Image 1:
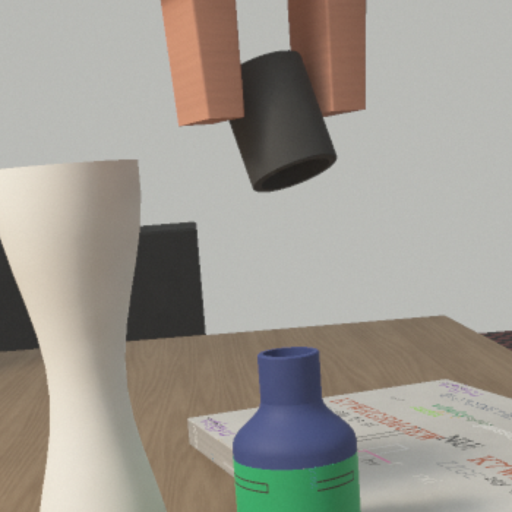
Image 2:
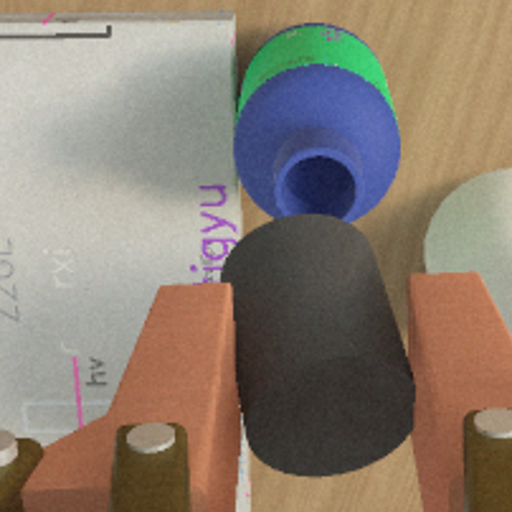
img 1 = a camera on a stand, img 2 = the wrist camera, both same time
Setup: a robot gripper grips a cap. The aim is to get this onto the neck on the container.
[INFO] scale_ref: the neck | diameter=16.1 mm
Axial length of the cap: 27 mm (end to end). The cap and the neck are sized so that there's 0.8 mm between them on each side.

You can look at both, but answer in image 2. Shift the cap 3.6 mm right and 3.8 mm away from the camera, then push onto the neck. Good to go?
Not yet. Tilt the cap's rear end 9 degrees left and 19 degrees toward the camera, pivoting on its leading end. Then make that move, and push it straight on.
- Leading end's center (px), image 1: (295, 174)
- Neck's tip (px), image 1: (288, 352)
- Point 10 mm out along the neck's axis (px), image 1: (285, 313)
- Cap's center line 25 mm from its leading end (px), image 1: (261, 80)
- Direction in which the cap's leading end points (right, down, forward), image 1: [0.33, 0.94, -0.06]
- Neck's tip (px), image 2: (318, 191)
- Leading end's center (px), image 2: (297, 273)
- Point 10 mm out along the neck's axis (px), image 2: (319, 211)
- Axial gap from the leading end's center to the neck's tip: 44.4 mm
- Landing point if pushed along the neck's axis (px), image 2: (298, 171)
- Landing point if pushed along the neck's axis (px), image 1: (306, 352)
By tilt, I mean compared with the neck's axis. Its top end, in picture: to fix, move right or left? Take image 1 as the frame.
right
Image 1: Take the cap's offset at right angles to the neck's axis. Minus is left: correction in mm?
-4.7 mm
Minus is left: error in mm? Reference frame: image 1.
4.7 mm
